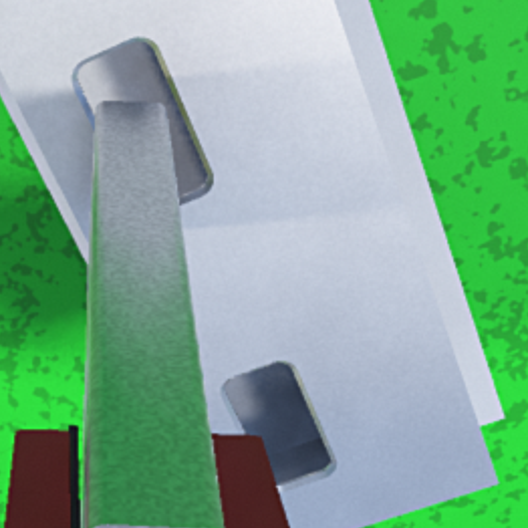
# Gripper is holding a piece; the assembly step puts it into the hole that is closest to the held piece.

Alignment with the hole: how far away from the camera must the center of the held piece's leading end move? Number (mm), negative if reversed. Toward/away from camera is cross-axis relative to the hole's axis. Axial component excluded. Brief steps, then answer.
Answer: Tip at [126, 179], hole at [144, 130]
Gap along the axis ≈ 7.7 mm
Pushed straight in, it lands at [124, 160]
Its miss has a component of 27.4 px further from the camera
Scale that way ≈ 5.43 px/mm
Offset = 27.4 / 5.43 = 5.0 mm
=> -5.0

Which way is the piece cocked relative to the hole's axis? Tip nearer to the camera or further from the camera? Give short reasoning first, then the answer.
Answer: Tip at [126, 179]
50 mm back along its center line: [132, 328]
If it were straight, that would be at [139, 339]
The difference has a component of 10.8 px nearer to the camera
At about 6.53 px/mm, that's 10.8 / 6.53 = 1.7 mm
Its back end leans asin(1.7 / 50) = 2° that way, so its tip points further from the camera
=> further

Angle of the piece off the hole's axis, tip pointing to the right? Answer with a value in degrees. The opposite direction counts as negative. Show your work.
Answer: Tip at [126, 179]
50 mm back along its center line: [132, 328]
If it were straight, that would be at [139, 339]
The difference has a component of 5.9 px to the left
At about 7.73 px/mm, that's 5.9 / 7.73 = 0.8 mm
Its back end leans asin(0.8 / 50) = 1° that way, so its tip points to the right
=> 1

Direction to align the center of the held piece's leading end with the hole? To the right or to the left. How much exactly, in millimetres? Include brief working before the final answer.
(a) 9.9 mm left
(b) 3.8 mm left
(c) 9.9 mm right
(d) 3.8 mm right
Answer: Tip at [126, 179], hole at [144, 130]
Gap along the axis ≈ 7.7 mm
Pushed straight in, it lands at [124, 160]
Its miss has a component of 22.5 px to the left
Scale that way ≈ 5.85 px/mm
Offset = 22.5 / 5.85 = 3.8 mm
=> d

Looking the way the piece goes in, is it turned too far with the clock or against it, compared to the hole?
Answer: With it

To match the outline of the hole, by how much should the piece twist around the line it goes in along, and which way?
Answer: Anticlockwise, 27°.

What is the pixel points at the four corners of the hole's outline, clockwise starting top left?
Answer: [72, 71], [147, 37], [212, 186], [140, 216]

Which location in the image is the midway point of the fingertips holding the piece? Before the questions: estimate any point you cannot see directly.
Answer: [134, 456]

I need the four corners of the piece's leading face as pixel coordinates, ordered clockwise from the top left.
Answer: [99, 102], [163, 105], [151, 250], [91, 247]

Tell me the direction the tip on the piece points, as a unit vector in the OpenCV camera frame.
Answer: [0.04, -0.50, 0.86]

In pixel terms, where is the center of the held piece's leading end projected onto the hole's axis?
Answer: [146, 148]
